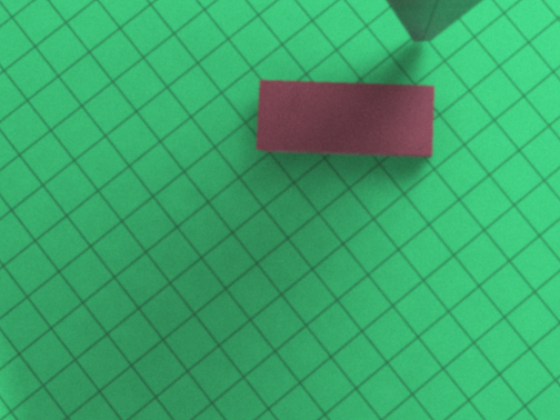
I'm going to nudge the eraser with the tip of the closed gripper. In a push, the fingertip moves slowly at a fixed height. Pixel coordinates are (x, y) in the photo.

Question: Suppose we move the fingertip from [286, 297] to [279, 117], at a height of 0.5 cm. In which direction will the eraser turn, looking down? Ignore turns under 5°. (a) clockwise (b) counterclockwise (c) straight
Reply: a
